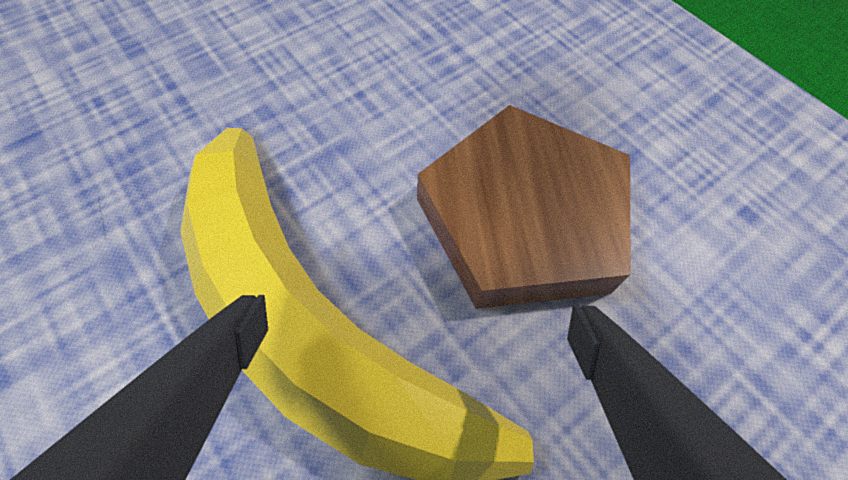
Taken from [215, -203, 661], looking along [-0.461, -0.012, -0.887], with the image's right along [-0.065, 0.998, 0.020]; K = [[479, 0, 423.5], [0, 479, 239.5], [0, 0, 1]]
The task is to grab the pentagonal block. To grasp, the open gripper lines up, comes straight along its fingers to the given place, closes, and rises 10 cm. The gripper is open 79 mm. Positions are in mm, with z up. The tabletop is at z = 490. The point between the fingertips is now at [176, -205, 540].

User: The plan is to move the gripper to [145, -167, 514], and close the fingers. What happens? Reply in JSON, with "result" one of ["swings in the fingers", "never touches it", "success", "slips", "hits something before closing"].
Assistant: {"result": "never touches it"}

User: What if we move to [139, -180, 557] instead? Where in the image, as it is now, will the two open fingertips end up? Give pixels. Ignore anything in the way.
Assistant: [371, 167] and [669, 177]
